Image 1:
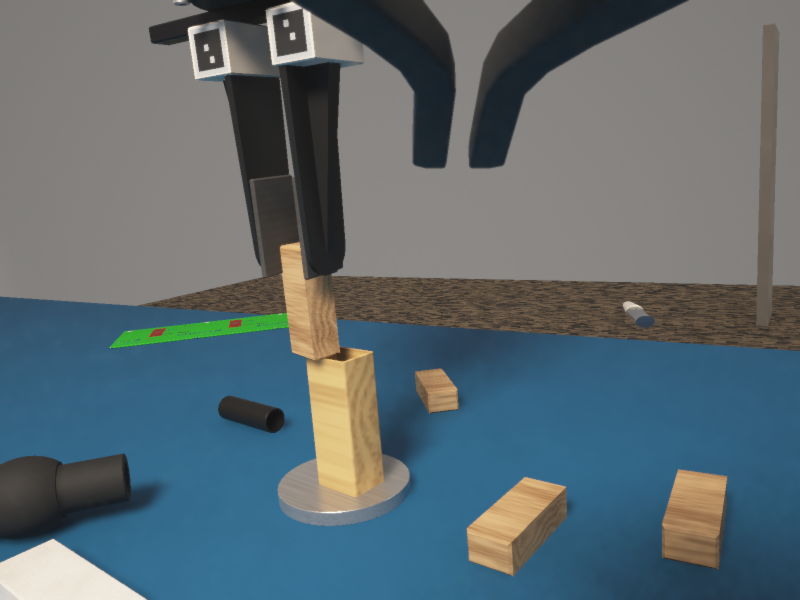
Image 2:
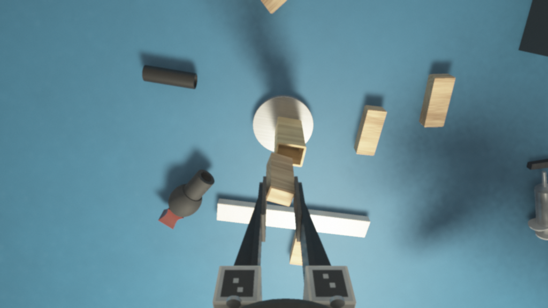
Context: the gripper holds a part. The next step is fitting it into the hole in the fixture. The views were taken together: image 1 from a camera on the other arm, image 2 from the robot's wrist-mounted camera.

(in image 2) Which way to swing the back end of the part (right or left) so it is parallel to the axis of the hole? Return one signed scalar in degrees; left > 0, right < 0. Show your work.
Tip at (279, 160)
30 mm back along its center line: (279, 185)
If it were straight, that would be at (279, 183)
The difference has a component of 0.8 px right
At about 1.59 px/mm, that's 0.8 / 1.59 = 0.5 mm
Its back end leans asin(0.5 / 30) = 1° that way, so its tip points left
Final answer: +1
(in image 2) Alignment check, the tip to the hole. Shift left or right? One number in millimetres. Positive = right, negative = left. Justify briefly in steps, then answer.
Tip at (279, 160), hole at (289, 154)
Gap along the axis ≈ 0.6 mm
Pushed straight in, it lands at (279, 160)
Its miss has a component of 10.5 px left
Scale that way ≈ 1.4 px/mm
Offset = 10.5 / 1.4 = 7.5 mm
Final answer: +7.5
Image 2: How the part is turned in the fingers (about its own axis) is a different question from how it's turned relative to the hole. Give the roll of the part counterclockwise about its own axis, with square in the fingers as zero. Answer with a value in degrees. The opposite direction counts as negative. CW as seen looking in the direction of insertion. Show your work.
Across its tip, its midline runs from (270, 158) to (288, 163)
Square in the fingers, that would run from (269, 160) to (288, 160)
So it's rolled about 19° clockwise
Final answer: -19
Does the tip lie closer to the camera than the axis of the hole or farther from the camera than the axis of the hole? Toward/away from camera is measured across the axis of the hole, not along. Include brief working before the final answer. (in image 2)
Image 2: tip at (279, 160), hole at (289, 154)
Image 1: tip at (316, 354), hole at (339, 354)
Let g be the gap along the axis, d the offset away from image 2's camera, and s the offset to the right in image 2
s ≈ -7.5 mm
In image 2 it looks 3.9 mm out along the axis: 0.46 g + 0.89 d + 0.03 s = 3.9
In image 1 it looks 0.8 mm out along the axis: 0.97 g - 0.21 d - 0.15 s = 0.8
Solving: g = 0.6 mm, d = 4.3 mm
Final answer: Farther
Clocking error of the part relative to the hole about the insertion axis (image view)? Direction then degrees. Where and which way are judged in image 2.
CW 9 deg
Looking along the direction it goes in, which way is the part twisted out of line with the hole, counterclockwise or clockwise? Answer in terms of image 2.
It's twisted 9° clockwise out of line.
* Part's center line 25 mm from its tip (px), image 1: (308, 289)
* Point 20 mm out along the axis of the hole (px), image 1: (334, 301)
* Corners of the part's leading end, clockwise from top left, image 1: (295, 354), (316, 347), (336, 354), (315, 361)
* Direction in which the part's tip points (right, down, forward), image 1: [0.08, 0.97, 0.23]
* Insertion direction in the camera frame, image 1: [0.07, 0.98, 0.18]
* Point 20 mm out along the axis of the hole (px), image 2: (290, 169)
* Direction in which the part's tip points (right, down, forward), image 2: [0.00, -0.52, 0.86]
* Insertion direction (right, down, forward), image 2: [0.01, -0.47, 0.88]
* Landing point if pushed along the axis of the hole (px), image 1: (316, 355)
